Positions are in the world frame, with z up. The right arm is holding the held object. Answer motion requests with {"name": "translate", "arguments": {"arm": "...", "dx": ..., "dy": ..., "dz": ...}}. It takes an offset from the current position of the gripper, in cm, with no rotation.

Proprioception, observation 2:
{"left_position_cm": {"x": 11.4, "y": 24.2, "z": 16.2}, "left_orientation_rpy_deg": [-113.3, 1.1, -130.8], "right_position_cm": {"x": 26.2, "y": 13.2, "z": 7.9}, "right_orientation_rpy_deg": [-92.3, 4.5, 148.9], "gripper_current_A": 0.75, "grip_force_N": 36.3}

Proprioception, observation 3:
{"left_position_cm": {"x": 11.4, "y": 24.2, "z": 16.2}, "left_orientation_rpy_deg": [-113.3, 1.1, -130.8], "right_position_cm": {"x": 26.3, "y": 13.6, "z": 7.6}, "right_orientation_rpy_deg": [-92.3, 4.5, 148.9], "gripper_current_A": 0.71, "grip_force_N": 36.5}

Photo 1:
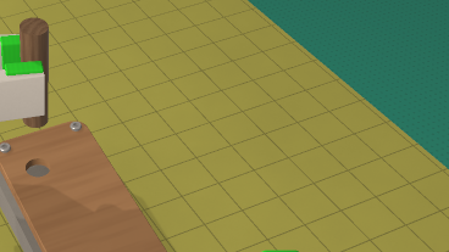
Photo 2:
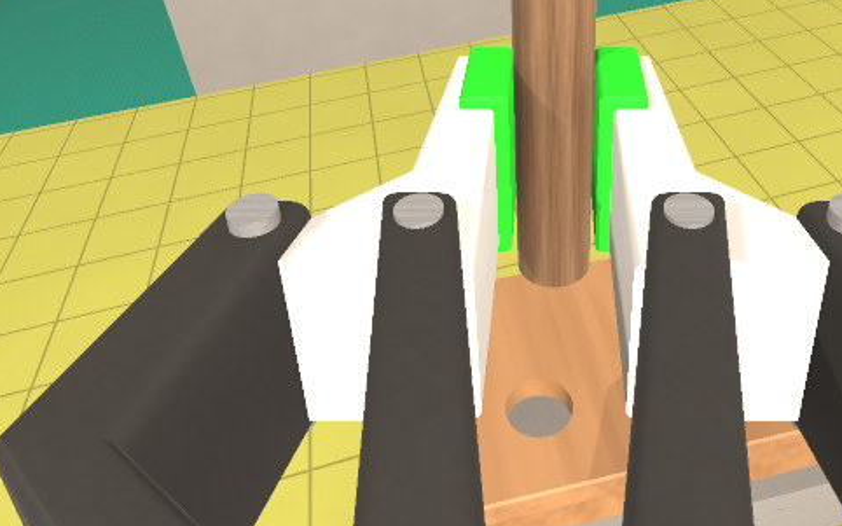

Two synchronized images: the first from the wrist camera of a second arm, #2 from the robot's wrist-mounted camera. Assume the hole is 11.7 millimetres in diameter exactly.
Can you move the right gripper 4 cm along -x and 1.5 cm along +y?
{"name": "translate", "arguments": {"arm": "right", "dx": -4.0, "dy": 1.5, "dz": 0.0}}
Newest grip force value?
36.5 N
